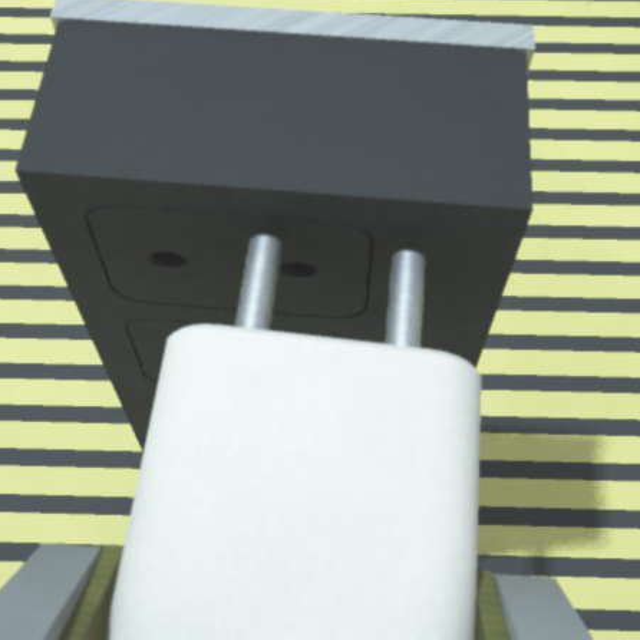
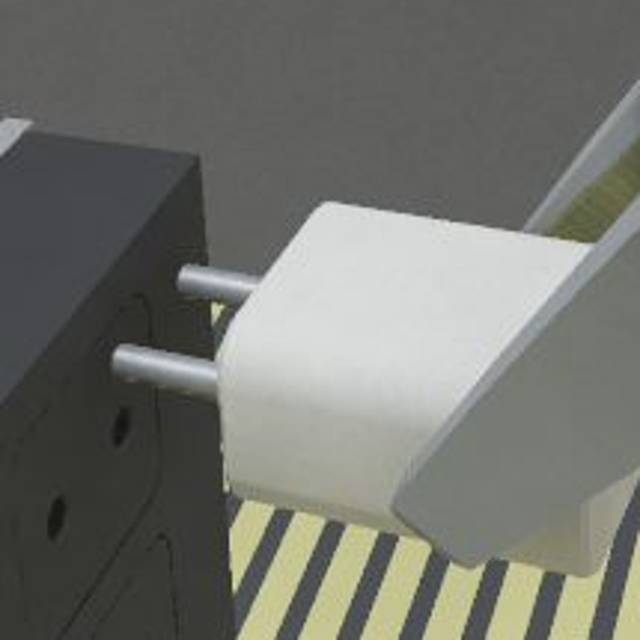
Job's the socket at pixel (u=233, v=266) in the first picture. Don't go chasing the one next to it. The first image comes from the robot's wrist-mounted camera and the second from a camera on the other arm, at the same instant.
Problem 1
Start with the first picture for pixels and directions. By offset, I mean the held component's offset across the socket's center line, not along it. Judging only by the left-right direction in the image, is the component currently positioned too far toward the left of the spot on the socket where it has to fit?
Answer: No
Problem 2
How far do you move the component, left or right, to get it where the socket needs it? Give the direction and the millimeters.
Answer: 14.0 mm left
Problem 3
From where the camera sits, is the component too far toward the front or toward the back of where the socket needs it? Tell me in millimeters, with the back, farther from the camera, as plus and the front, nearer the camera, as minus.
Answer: -14.2 mm
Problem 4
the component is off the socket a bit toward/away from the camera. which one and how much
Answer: toward, 14.2 mm
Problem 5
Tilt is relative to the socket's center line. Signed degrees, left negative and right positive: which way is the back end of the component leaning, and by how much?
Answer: -2°
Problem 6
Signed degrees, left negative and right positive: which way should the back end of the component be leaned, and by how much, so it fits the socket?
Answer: +2°
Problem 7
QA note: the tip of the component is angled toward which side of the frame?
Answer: Right
